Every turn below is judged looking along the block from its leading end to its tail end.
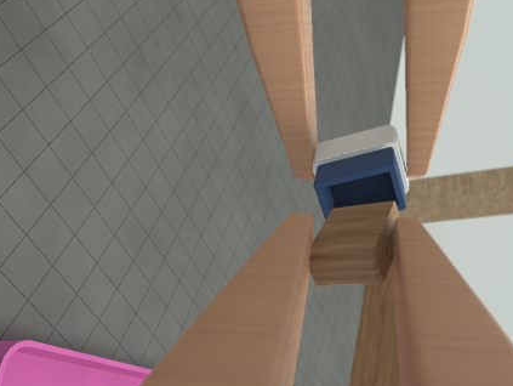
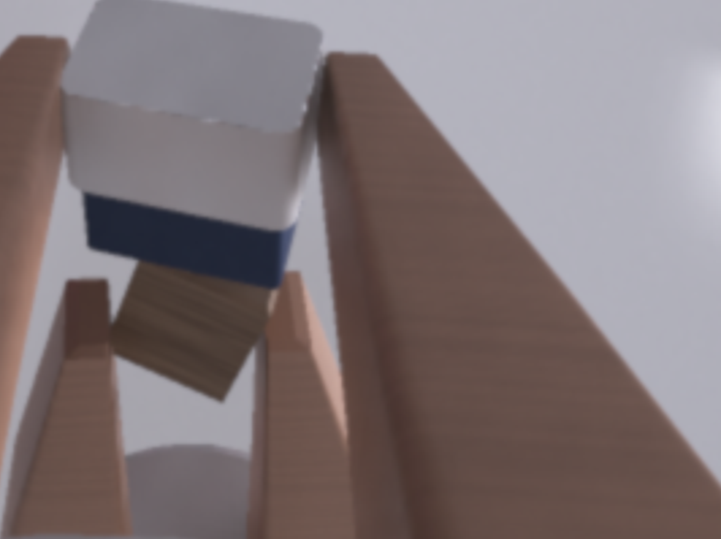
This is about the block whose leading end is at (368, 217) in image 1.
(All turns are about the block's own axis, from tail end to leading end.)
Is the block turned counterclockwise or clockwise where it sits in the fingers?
Clockwise
